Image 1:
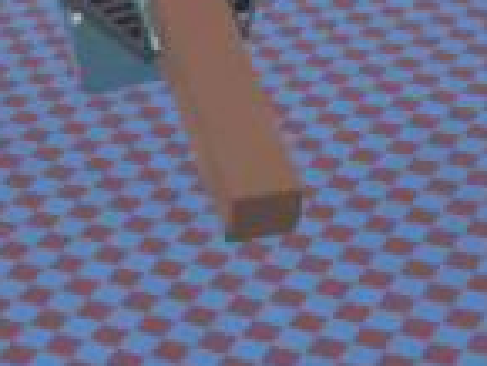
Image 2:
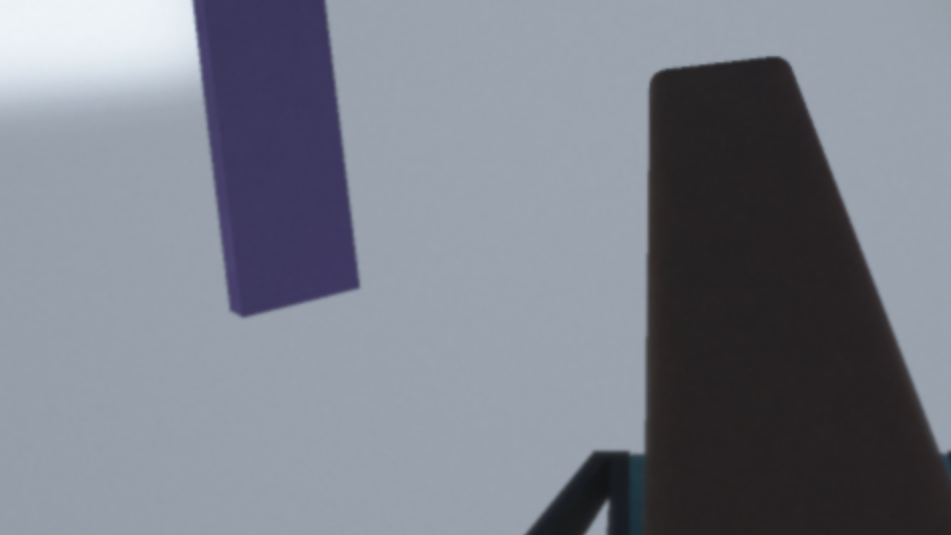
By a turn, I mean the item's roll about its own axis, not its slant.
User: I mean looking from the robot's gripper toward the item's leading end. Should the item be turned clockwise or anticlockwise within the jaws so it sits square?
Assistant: Clockwise
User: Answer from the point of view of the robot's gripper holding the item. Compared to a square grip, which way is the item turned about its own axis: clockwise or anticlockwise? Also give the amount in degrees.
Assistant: Anticlockwise, 7.3 degrees
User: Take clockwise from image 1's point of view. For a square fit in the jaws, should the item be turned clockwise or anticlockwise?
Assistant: Anticlockwise
